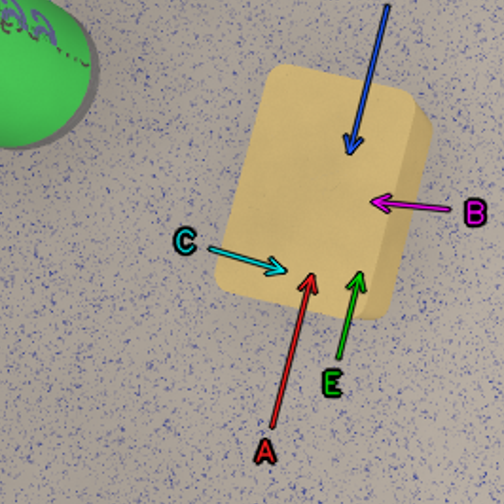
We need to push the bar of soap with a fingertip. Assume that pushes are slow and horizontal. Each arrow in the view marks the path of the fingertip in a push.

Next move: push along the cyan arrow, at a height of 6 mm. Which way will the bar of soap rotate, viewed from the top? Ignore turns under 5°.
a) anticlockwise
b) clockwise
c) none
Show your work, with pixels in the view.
The push goes from [210, 248] to [283, 270].
In the view, it goes mostly right.
The center of mass is at [330, 197]. Projected to the push's height, it's at [337, 200].
The push's line passes below the center of mass.
Pushing right, below the center of mass, turns it counterclockwise.
Answer: a
